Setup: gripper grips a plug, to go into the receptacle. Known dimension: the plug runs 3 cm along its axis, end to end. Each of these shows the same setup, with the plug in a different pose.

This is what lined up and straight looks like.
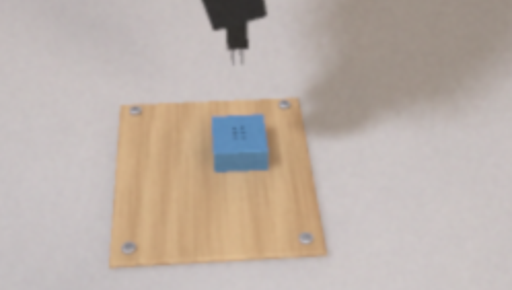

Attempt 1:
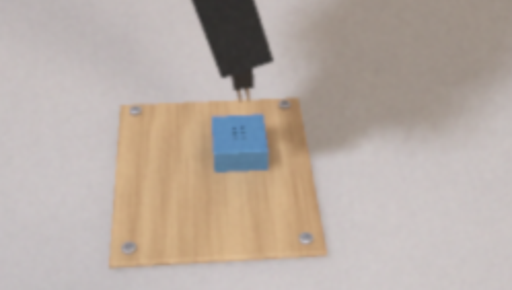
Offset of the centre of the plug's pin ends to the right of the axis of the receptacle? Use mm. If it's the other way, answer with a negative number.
+1.5
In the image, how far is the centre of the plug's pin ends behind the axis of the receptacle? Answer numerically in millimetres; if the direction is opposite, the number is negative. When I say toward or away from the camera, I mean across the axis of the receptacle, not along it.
-1.4

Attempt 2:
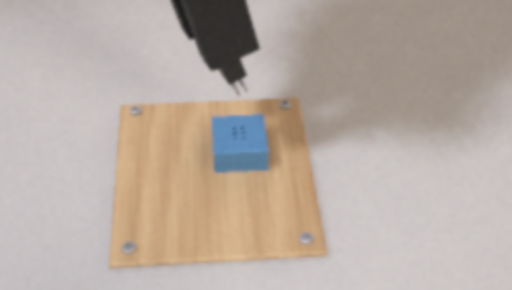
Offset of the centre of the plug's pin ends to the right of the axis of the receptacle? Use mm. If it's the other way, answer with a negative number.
+0.4
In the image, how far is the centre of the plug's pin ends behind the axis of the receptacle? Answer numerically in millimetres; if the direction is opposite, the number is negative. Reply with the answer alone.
-1.1

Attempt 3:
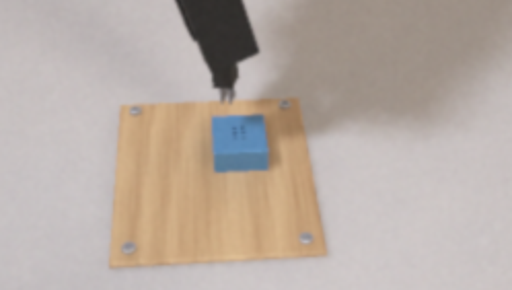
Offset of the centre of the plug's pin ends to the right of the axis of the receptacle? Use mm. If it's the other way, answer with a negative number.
-3.1
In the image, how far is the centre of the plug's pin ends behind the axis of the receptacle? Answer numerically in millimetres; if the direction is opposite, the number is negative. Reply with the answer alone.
+1.6
